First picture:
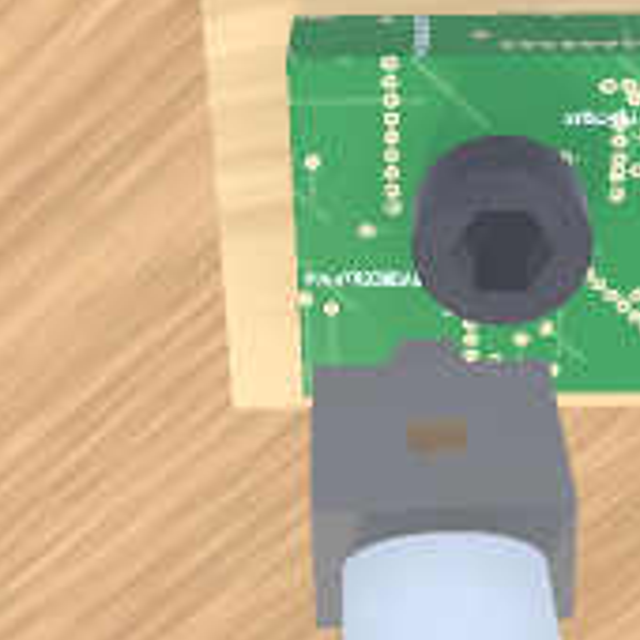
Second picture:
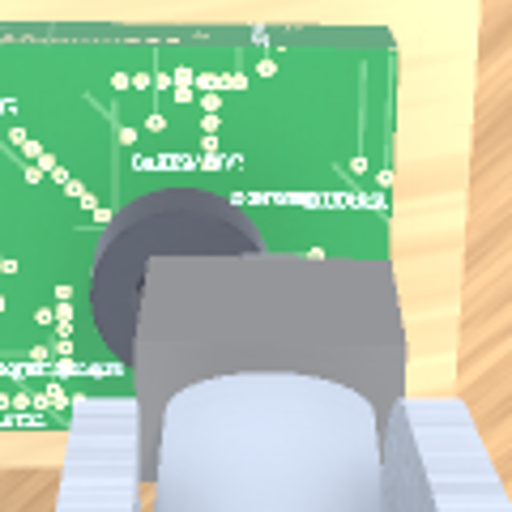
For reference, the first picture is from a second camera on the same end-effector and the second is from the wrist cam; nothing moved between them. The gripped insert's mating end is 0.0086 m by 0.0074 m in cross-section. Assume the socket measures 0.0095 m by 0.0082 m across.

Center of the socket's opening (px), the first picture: [503, 252]
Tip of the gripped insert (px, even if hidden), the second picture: [268, 295]
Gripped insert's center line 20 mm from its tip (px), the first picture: [440, 527]
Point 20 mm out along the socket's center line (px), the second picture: [184, 387]
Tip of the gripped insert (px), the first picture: [426, 374]
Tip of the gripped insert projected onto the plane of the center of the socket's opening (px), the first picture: [425, 298]
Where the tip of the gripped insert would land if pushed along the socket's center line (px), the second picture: [261, 248]
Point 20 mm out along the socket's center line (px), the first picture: [514, 380]
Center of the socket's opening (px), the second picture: [182, 300]
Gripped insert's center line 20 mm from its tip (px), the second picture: [269, 390]
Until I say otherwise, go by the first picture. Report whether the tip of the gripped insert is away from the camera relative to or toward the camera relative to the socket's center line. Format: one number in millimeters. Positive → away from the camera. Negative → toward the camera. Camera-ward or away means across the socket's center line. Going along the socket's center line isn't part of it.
4
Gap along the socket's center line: 12 mm
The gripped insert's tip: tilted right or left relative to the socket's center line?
Left
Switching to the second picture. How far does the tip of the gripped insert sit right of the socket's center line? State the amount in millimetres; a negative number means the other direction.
7
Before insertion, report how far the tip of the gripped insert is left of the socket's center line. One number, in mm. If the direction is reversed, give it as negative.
-7
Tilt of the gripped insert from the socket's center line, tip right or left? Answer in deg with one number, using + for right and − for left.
2.8
